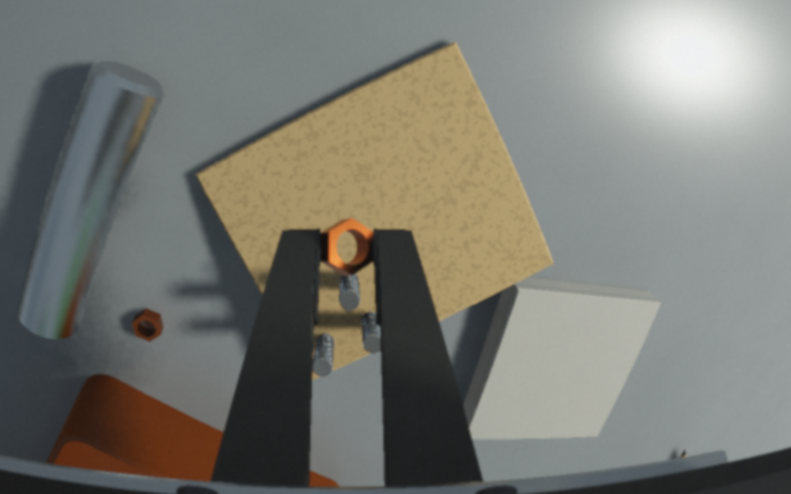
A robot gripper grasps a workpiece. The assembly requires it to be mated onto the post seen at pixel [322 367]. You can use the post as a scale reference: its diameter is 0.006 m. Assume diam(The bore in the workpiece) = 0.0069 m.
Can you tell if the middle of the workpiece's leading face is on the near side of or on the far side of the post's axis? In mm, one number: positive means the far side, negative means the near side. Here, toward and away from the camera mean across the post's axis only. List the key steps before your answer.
Leading end at (341, 247), post at (322, 367)
Gap along the axis ≈ 33.3 mm
Pushed straight on, it lands at (342, 219)
Its miss has a component of 150.8 px to the near side
Scale that way ≈ 3.51 px/mm
Offset = 150.8 / 3.51 = 43.0 mm
Answer: -43.0
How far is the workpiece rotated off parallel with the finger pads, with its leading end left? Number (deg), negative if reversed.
+25
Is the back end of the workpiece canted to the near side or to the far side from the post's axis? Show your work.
Leading end at (341, 247)
10 mm back along its center line: (364, 246)
If it were straight, that would be at (340, 259)
The difference has a component of 13.4 px to the near side
At about 5.32 px/mm, that's 13.4 / 5.32 = 2.5 mm
Its back end leans asin(2.5 / 10) = 14° that way, so its leading end points to the far side
Answer: Near side
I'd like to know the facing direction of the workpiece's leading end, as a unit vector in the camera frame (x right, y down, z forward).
[-0.42, -0.01, 0.91]
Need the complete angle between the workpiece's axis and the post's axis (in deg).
28°
